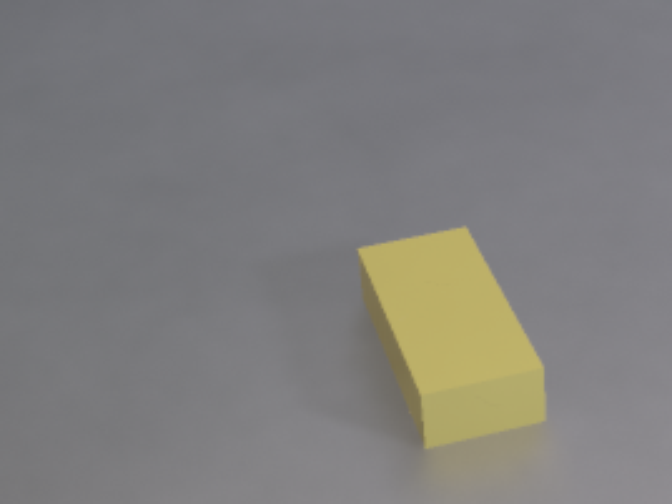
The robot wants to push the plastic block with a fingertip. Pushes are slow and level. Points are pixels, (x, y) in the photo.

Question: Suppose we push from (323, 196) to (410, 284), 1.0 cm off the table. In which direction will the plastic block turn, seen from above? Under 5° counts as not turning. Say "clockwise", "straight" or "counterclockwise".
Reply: straight
